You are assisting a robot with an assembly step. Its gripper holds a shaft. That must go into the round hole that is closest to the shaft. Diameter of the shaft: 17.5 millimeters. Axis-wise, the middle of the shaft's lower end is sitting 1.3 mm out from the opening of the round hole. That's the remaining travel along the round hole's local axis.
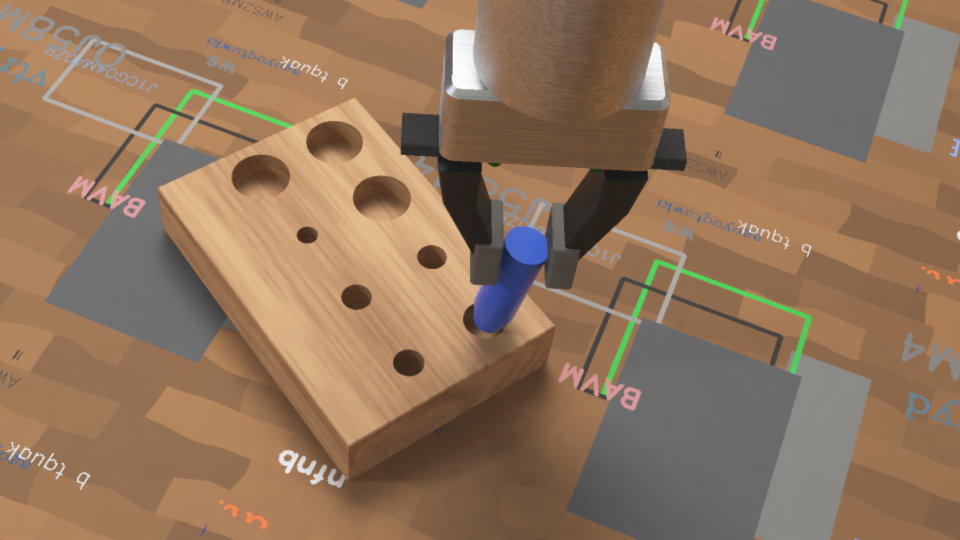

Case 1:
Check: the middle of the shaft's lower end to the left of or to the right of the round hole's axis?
Right
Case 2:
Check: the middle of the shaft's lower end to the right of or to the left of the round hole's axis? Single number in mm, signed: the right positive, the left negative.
+1.2
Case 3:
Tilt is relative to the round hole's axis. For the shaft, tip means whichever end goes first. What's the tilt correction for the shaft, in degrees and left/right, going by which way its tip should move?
10.7° right
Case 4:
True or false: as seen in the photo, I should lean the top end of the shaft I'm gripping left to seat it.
True
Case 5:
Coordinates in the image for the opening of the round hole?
(484, 319)
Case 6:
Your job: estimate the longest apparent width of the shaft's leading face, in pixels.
29
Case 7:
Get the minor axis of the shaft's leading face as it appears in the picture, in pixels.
23
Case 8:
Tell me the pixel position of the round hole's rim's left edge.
(463, 316)
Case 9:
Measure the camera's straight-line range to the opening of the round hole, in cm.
54.5 cm
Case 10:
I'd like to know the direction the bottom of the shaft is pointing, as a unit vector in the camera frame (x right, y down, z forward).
[-0.27, 0.55, 0.79]
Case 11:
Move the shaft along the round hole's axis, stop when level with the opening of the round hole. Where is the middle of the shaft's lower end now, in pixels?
(487, 322)
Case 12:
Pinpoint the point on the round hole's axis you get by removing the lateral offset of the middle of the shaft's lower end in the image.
(485, 318)
